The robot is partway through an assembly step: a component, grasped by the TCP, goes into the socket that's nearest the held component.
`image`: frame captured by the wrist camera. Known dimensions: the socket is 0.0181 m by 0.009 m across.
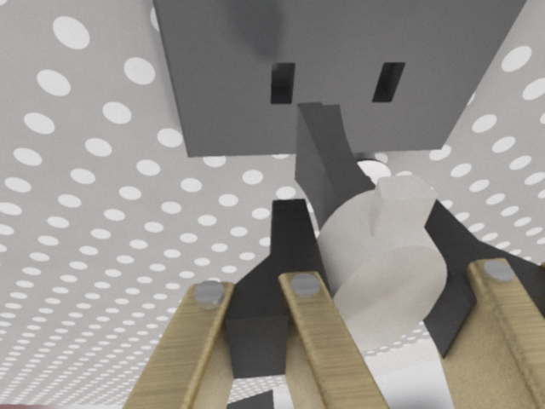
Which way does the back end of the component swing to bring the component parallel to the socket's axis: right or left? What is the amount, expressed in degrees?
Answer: left, 5°
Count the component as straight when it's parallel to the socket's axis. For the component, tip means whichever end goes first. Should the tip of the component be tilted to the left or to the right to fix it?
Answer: The tip should be tilted to the right.
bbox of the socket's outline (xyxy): [270, 62, 295, 104]
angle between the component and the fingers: 6°
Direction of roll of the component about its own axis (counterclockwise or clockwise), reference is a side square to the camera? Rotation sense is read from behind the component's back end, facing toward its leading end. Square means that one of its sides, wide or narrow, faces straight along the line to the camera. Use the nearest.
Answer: clockwise
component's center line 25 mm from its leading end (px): [324, 167]
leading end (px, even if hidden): [307, 125]
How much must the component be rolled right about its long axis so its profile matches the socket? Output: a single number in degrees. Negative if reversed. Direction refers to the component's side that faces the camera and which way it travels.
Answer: 1
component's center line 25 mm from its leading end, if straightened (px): [318, 179]
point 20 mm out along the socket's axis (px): [287, 117]
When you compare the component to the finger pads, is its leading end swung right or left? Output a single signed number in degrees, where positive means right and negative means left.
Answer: -3
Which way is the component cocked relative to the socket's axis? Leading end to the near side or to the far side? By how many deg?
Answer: far side, 9°
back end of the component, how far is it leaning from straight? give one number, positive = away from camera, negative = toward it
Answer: -9°
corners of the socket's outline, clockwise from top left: [271, 62], [295, 62], [291, 104], [270, 104]
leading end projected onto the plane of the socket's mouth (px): [297, 83]
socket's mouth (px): [282, 84]
